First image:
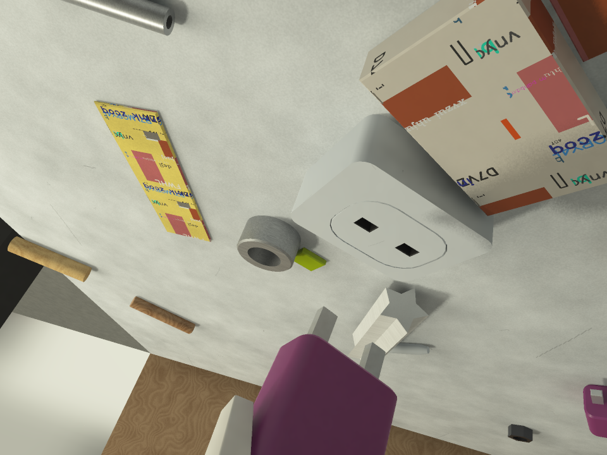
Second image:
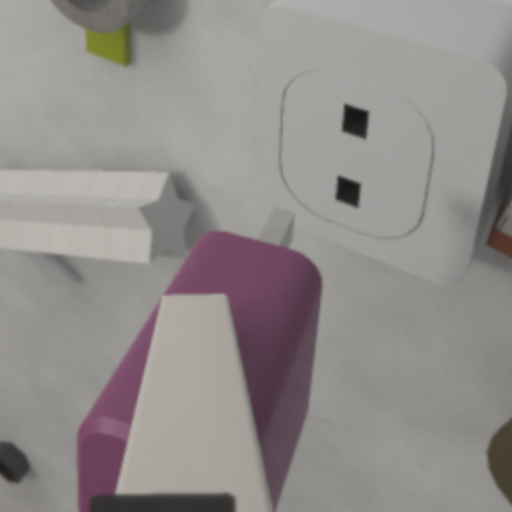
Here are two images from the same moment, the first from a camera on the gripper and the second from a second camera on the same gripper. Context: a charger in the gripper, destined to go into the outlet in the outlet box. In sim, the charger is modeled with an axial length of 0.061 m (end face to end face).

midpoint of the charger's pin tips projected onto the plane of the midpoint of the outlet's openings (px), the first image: (376, 227)
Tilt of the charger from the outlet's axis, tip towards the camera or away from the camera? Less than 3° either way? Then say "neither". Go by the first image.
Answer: away
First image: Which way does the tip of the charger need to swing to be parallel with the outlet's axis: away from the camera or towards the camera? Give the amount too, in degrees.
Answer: towards, 13°
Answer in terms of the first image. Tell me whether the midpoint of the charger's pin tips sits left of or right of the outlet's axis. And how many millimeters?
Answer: left, 5 mm
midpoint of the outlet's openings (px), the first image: (386, 237)
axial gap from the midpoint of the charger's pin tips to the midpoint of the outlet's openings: 45 mm
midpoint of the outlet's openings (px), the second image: (351, 157)
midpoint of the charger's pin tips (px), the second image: (279, 269)
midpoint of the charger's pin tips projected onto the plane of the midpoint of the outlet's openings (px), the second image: (362, 137)
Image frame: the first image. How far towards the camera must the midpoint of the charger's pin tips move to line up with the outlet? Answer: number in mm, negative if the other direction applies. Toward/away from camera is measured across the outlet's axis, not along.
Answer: -6
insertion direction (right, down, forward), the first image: [0.28, -0.81, 0.52]
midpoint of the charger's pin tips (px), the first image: (352, 330)
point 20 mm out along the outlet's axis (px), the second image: (318, 211)
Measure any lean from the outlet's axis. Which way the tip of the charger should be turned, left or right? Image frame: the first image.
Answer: It should be turned to the left.
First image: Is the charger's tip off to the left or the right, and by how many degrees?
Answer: The right, 4°
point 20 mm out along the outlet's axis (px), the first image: (377, 279)
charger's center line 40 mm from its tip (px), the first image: (314, 440)
